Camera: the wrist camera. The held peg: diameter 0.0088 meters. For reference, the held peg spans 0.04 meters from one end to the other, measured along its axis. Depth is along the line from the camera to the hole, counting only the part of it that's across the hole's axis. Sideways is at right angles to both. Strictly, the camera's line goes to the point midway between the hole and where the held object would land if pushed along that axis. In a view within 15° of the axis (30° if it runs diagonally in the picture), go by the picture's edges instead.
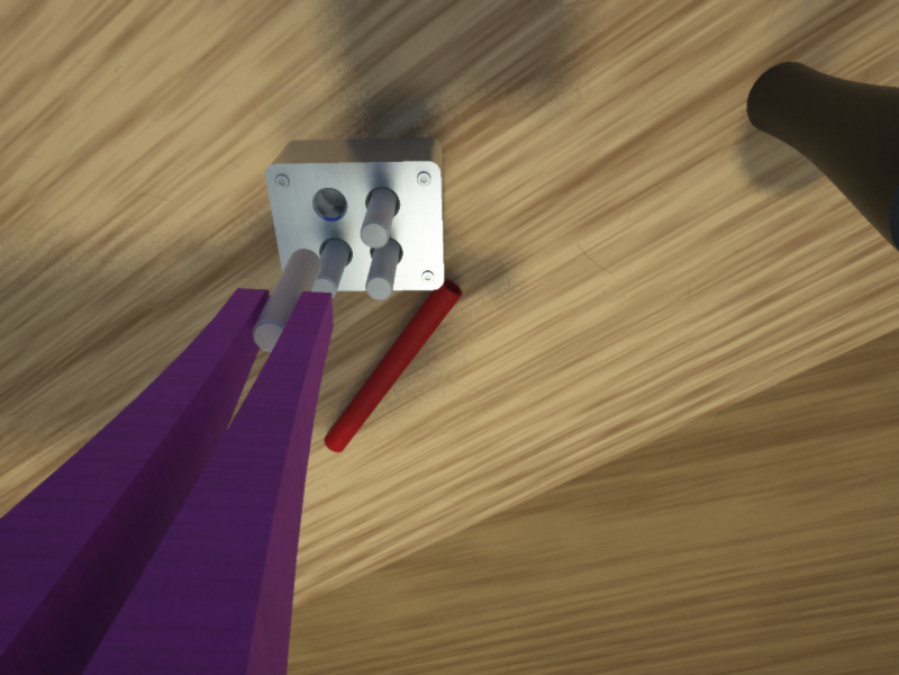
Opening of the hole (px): (330, 204)
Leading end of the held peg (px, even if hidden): (305, 262)
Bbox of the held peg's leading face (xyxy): [292, 250, 319, 274]
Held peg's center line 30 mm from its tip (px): (280, 316)
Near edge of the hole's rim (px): (335, 192)
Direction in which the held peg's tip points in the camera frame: [0.00, -0.53, 0.85]
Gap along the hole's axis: 43.2 mm
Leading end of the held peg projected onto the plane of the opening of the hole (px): (331, 207)

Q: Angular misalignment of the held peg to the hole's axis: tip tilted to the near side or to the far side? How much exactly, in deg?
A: 0 degrees

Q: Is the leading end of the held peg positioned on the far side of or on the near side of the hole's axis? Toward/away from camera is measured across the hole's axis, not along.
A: Far side

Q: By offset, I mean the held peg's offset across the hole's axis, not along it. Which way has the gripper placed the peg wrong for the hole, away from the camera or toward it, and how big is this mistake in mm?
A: Away from the camera, 0.7 mm.
